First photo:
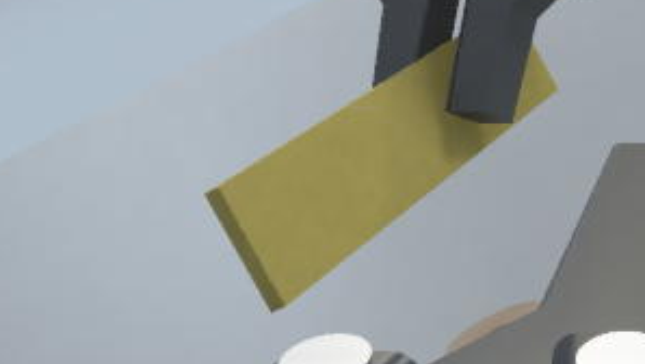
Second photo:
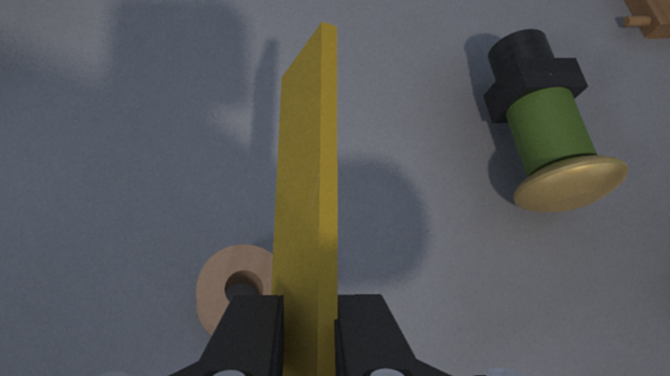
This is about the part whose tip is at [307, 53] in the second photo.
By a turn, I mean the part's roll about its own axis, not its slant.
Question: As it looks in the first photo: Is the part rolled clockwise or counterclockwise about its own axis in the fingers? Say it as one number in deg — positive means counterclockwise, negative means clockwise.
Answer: 24.4
